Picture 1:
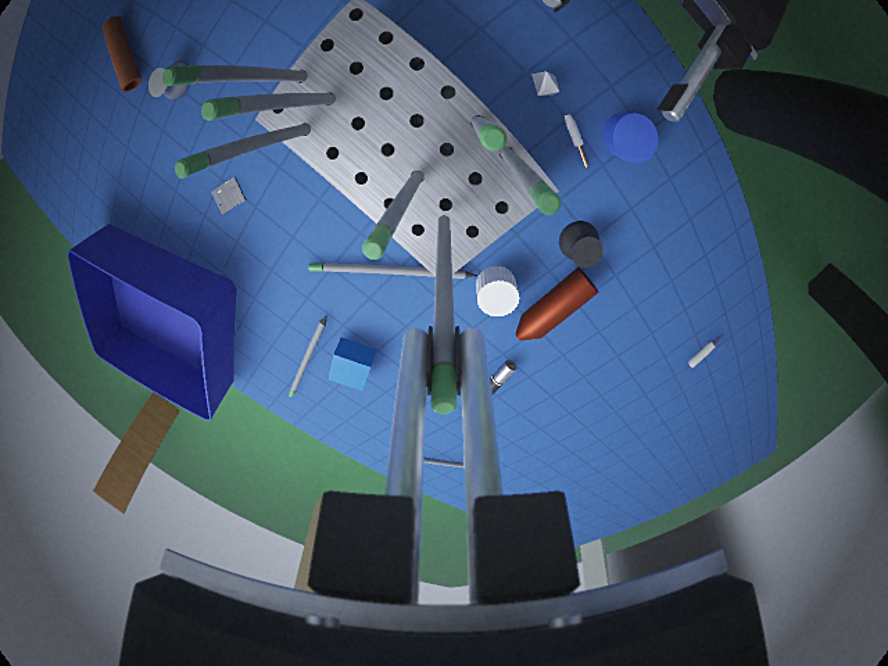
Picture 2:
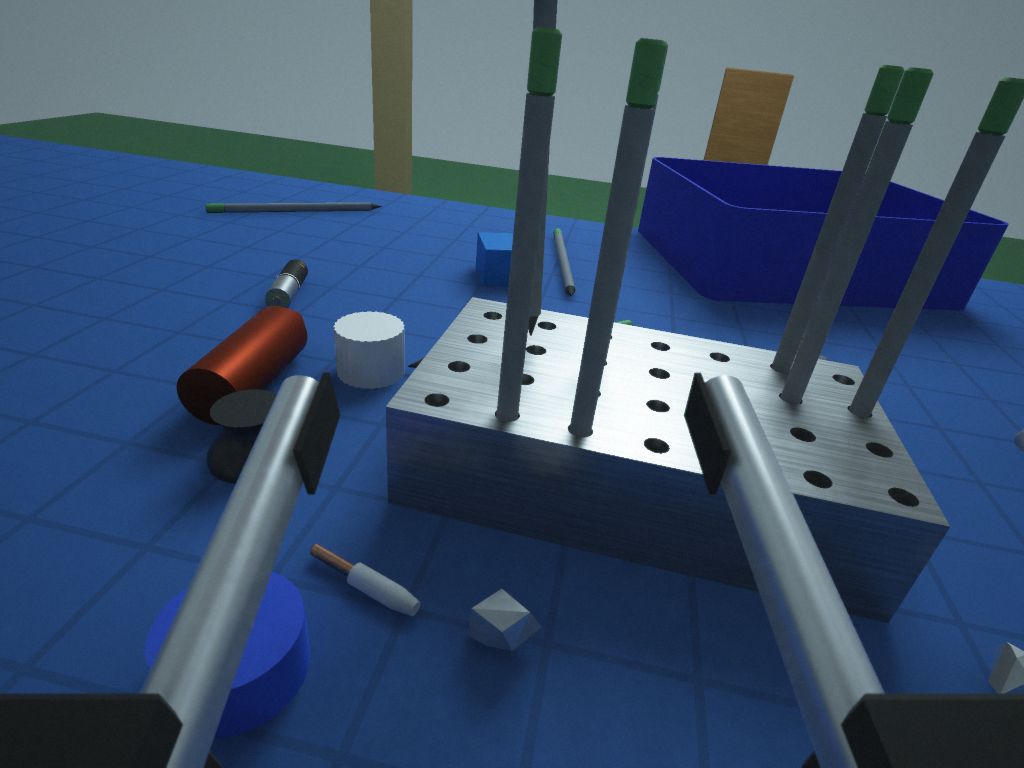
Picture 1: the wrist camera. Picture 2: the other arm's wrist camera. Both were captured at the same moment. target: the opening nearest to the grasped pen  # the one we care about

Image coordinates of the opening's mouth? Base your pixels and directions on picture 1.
[445, 204]

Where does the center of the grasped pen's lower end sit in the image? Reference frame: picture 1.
[444, 215]

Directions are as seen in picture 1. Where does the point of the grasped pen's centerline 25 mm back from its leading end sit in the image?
[444, 230]

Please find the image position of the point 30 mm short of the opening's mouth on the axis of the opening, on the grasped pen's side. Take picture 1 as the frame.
[442, 219]

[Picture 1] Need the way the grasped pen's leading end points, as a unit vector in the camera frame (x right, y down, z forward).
[0.00, -0.64, 0.76]

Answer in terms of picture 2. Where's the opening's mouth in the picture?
[536, 350]

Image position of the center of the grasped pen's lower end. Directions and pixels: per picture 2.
[530, 335]

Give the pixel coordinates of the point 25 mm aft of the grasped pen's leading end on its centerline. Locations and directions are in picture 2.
[533, 278]

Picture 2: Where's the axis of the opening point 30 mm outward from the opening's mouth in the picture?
[544, 281]

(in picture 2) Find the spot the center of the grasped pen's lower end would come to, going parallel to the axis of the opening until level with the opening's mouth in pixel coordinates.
[529, 343]

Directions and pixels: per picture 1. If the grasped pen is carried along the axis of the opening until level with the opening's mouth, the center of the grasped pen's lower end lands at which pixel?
[444, 213]

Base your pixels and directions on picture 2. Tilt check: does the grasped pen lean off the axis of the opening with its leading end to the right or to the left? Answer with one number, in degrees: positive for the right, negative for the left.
3.8

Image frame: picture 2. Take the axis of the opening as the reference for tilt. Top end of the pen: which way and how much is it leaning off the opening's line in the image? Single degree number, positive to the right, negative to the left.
-3.8°

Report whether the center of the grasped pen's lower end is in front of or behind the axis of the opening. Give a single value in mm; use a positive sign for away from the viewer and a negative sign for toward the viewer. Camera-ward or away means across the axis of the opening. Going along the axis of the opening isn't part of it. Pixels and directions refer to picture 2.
5.2

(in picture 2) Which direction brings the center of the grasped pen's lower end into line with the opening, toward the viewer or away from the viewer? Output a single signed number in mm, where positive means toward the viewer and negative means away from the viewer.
5.2

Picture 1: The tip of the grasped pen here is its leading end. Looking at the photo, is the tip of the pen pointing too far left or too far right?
It's pointing too far left.
